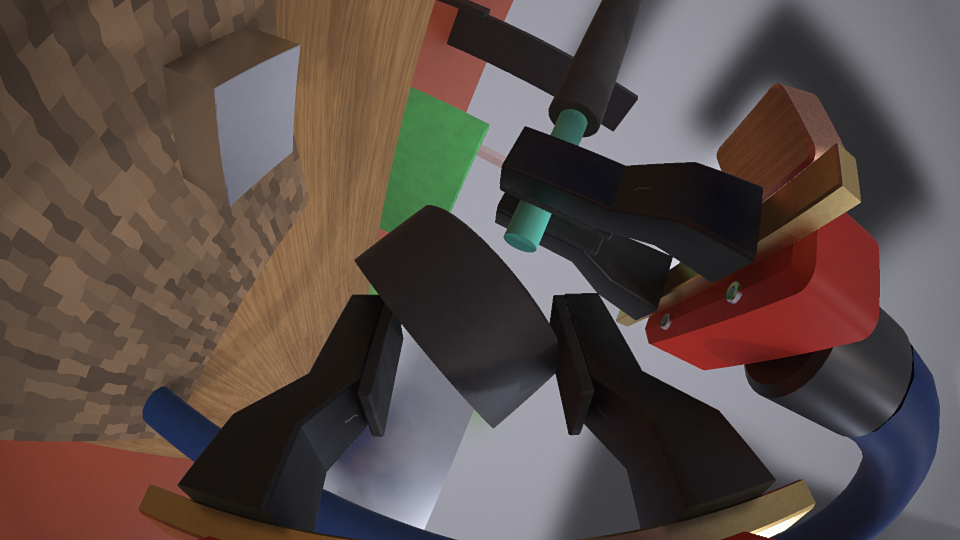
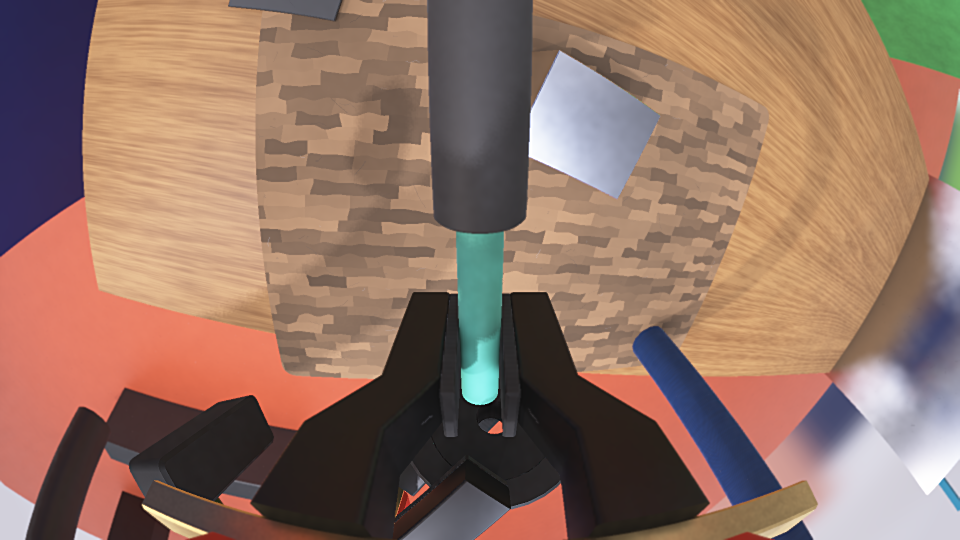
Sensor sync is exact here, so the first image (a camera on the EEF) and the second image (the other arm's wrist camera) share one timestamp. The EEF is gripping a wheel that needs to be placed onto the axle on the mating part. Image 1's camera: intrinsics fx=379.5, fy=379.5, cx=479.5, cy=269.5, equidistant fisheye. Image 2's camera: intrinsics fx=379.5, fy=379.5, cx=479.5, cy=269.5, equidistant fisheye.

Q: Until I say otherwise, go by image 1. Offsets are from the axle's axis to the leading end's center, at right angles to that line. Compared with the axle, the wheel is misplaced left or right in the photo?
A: Left

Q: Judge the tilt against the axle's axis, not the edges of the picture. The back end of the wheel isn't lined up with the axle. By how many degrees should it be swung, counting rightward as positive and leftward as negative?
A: +25.1°

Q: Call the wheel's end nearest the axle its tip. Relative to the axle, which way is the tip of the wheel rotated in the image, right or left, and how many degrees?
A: Right, 25.1 degrees

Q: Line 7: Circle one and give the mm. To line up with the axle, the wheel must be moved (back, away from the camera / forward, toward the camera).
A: Forward, toward the camera, 3.8 mm

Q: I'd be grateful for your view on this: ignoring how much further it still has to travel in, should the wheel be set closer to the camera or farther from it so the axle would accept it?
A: closer

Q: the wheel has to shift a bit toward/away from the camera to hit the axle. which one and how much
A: toward, 3.8 mm
